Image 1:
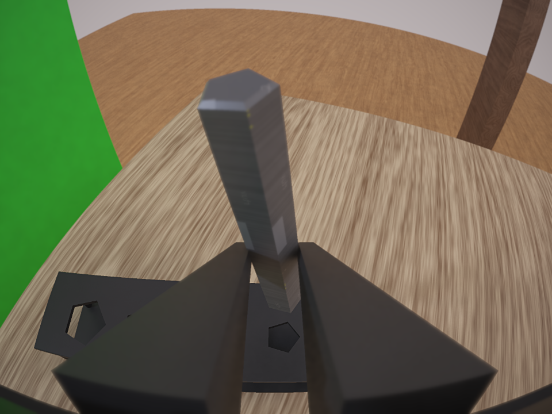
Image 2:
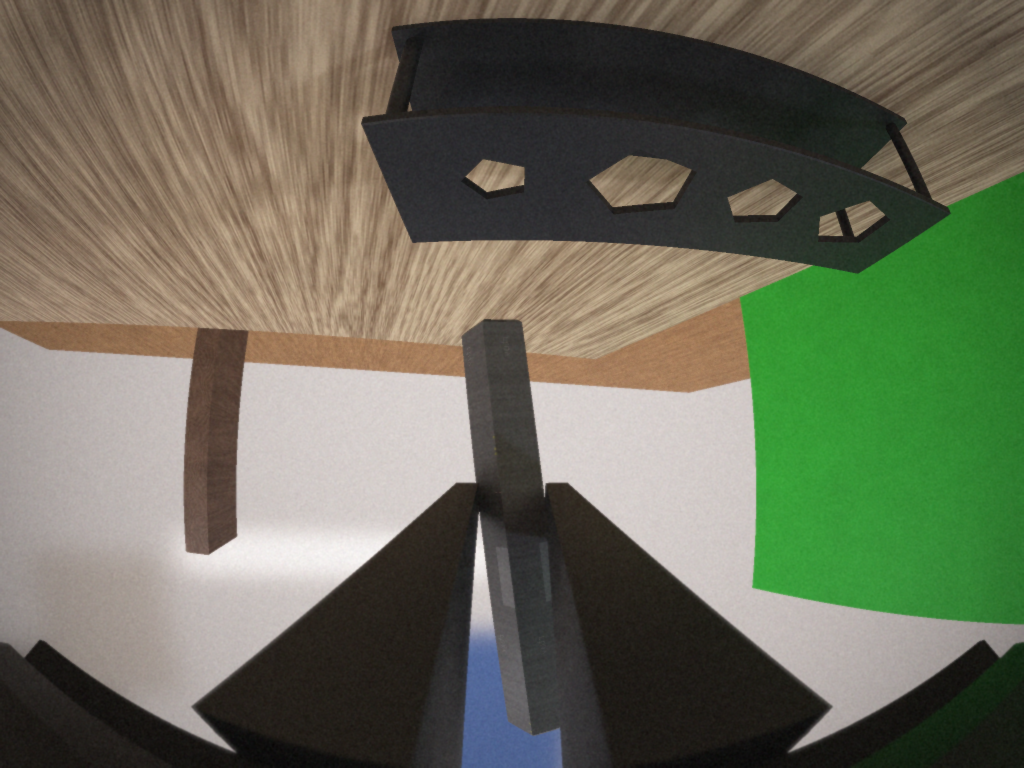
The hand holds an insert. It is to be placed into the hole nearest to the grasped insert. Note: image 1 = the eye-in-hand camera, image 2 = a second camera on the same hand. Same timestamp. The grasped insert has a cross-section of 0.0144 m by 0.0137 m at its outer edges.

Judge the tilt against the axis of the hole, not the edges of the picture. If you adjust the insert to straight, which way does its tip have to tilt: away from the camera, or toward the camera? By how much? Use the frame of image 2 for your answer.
Toward the camera, 3.3 degrees

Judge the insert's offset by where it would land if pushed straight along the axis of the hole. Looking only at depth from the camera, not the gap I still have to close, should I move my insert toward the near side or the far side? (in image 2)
Toward the near side.

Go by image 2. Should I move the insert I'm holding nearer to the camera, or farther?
I should move it nearer.

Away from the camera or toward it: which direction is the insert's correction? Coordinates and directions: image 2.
Toward the camera.

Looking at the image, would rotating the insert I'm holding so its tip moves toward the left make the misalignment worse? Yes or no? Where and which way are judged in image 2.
Yes

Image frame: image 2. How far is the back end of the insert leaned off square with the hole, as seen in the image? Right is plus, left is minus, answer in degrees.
6.6°

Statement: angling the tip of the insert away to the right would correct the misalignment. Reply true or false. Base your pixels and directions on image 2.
true
